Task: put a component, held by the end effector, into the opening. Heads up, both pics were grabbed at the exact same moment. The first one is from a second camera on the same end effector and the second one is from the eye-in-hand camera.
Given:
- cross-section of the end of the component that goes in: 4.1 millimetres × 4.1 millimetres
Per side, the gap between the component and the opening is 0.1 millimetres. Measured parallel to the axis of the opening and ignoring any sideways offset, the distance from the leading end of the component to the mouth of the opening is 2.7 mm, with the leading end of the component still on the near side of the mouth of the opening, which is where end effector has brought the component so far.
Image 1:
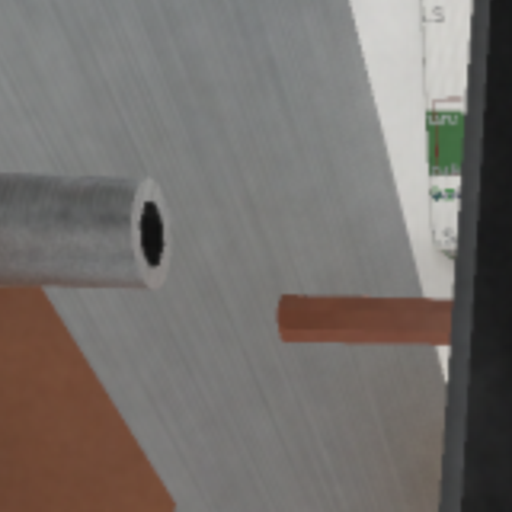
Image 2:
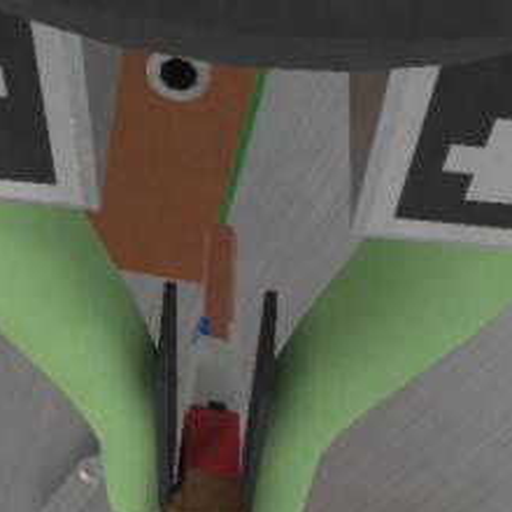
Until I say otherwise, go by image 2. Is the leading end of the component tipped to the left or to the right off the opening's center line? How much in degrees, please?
0 degrees
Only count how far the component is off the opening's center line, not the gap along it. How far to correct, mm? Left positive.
7.0 mm
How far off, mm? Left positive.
-7.0 mm
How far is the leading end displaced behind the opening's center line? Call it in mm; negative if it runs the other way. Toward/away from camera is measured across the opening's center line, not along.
22.7
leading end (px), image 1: (283, 318)
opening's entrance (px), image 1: (152, 234)
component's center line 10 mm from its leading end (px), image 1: (402, 320)
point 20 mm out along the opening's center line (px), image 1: (459, 244)
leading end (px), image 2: (222, 233)
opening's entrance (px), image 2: (178, 74)
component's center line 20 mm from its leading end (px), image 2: (215, 357)
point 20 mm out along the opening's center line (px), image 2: (166, 214)
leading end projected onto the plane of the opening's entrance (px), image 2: (223, 217)
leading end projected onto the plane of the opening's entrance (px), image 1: (249, 317)
